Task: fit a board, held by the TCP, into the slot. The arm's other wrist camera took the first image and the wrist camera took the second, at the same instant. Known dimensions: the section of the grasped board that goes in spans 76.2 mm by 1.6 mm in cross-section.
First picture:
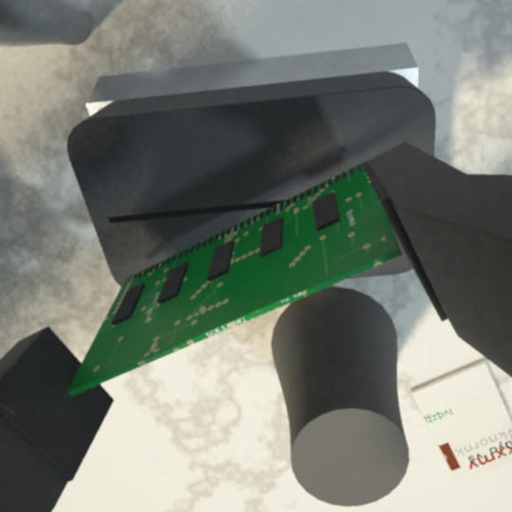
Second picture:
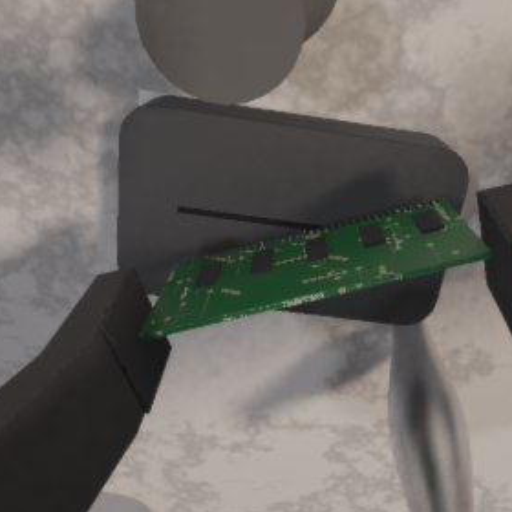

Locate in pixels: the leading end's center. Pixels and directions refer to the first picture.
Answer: [238, 226]
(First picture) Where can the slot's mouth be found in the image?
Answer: [239, 207]
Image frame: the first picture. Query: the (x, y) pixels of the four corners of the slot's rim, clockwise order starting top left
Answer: [111, 216], [368, 191], [368, 198], [113, 223]
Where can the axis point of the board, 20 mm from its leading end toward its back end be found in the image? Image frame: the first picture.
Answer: [230, 268]
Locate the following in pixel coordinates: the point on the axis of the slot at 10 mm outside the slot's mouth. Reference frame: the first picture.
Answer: [235, 223]
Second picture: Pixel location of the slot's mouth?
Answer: [308, 227]
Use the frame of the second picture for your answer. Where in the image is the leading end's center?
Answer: [308, 233]
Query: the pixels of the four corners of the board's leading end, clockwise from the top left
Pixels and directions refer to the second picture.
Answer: [181, 261], [436, 199], [437, 204], [183, 266]
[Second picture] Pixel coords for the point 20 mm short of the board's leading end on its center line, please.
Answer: [309, 260]
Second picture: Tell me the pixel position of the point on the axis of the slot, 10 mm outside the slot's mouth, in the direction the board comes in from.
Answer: [309, 239]
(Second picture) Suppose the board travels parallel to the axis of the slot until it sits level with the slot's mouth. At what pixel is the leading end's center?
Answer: [307, 222]
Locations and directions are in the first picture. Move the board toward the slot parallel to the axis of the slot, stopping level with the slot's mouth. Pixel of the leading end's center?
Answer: [241, 211]
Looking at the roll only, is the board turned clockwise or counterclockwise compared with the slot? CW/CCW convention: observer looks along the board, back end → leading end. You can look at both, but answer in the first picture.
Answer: Counterclockwise
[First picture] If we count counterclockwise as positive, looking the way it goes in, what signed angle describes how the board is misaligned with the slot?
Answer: 23°
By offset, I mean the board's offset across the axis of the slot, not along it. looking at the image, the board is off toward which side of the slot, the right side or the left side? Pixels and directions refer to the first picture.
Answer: the right side
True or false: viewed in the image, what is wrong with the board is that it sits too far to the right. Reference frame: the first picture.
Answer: True
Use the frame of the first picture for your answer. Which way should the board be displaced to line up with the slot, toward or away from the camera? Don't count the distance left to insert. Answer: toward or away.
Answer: toward
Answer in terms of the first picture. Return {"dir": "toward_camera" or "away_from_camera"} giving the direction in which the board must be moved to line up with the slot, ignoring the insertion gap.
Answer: {"dir": "toward_camera"}
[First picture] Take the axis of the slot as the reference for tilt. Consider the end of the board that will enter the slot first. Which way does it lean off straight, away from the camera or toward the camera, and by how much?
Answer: Toward the camera, 2°
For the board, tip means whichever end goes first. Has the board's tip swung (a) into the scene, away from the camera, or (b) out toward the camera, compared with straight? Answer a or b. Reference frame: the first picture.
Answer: b
